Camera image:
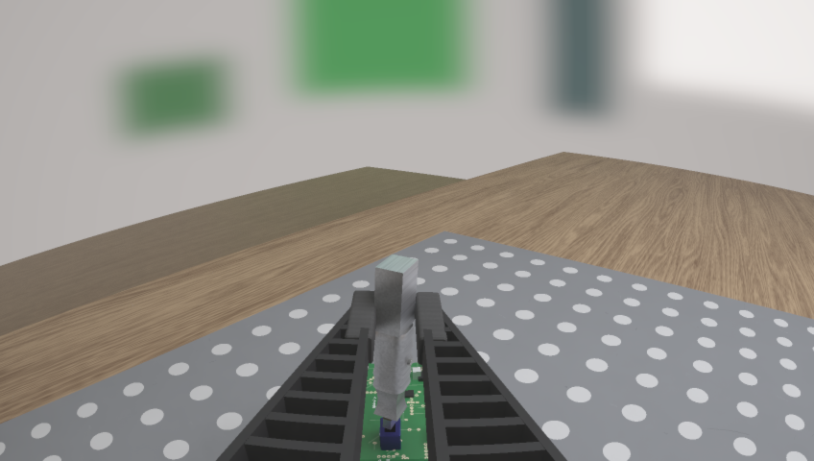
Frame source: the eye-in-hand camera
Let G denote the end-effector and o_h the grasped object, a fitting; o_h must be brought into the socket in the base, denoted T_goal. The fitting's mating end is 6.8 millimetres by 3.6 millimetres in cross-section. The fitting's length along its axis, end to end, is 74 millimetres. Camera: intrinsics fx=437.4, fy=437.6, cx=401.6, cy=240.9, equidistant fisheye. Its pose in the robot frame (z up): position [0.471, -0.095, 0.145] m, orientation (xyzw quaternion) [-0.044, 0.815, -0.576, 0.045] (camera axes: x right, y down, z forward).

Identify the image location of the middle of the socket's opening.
(390, 426)
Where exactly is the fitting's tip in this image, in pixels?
(390, 424)
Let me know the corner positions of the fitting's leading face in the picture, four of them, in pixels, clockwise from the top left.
(389, 418), (397, 420), (390, 430), (382, 427)
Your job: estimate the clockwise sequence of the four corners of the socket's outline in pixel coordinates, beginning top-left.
(385, 420), (395, 419), (395, 432), (384, 432)
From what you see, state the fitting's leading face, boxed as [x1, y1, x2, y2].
[382, 418, 397, 430]
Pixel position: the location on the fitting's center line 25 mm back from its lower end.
(392, 378)
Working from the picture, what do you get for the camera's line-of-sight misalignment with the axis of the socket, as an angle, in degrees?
46
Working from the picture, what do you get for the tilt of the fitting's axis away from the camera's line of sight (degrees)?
47
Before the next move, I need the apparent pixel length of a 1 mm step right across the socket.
2.4
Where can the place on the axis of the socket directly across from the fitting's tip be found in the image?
(390, 424)
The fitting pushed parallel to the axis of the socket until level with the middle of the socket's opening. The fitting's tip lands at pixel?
(390, 425)
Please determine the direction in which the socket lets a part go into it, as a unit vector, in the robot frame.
[0.00, 0.00, -1.00]
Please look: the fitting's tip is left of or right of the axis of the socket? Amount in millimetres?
0.0 mm
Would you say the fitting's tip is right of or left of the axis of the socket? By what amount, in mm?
0.0 mm
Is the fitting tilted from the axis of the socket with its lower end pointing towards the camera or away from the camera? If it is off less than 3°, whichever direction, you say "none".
none
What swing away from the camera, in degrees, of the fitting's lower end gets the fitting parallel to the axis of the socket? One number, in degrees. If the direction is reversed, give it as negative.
0
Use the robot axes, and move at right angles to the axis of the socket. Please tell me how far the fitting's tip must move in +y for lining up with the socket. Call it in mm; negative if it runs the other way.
0.1
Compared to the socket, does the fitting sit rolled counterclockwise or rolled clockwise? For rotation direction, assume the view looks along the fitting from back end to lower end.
clockwise
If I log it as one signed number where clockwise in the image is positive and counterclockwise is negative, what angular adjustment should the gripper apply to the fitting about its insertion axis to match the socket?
-24°
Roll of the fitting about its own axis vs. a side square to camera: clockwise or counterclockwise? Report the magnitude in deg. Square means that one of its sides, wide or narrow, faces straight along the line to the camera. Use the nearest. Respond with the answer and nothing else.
23° clockwise
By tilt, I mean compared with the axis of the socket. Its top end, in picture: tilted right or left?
right
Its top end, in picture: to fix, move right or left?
left
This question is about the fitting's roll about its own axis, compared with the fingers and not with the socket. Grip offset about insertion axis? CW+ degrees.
+24°
